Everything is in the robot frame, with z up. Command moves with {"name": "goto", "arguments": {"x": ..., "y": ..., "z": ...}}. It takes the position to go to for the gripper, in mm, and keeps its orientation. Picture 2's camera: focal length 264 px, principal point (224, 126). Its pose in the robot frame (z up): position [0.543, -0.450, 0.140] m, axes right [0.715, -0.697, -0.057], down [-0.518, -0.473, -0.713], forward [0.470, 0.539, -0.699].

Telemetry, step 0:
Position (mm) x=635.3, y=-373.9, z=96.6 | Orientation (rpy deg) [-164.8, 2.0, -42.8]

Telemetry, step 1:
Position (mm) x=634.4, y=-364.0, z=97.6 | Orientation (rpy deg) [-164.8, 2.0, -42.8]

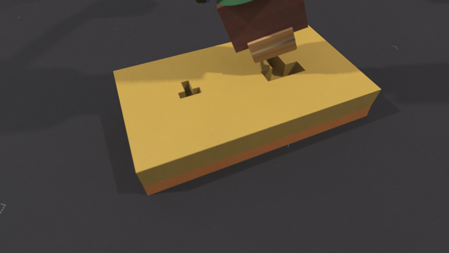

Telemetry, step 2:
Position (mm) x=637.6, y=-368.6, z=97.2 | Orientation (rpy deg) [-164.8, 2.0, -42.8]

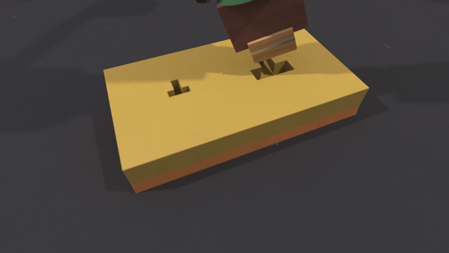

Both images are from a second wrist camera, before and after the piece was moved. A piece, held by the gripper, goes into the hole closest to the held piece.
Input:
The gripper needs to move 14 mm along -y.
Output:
{"name": "goto", "arguments": {"x": 637.6, "y": -382.6, "z": 97.2}}

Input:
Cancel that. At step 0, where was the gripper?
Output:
x=635.3, y=-373.9, z=96.6
